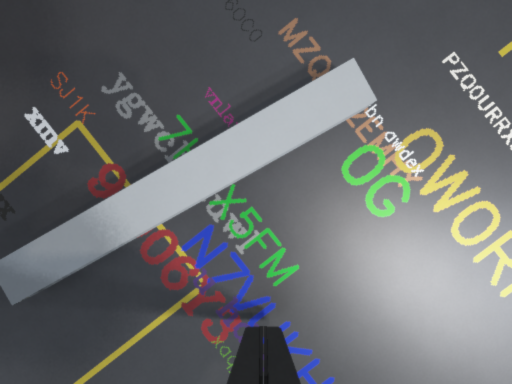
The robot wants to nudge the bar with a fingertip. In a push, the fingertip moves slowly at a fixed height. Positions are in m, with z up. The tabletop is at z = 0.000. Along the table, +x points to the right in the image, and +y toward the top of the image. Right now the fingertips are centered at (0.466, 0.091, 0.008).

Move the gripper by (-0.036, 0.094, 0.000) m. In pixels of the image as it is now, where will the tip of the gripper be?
(180, 115)

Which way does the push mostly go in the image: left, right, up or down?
up

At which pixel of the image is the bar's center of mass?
(182, 185)

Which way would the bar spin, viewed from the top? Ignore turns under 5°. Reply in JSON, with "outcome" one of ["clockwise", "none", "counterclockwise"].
{"outcome": "counterclockwise"}

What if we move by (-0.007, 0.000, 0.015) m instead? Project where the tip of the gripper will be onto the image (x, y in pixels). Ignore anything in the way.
(243, 354)

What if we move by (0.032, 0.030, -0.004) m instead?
(335, 261)

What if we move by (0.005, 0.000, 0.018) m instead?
(276, 360)
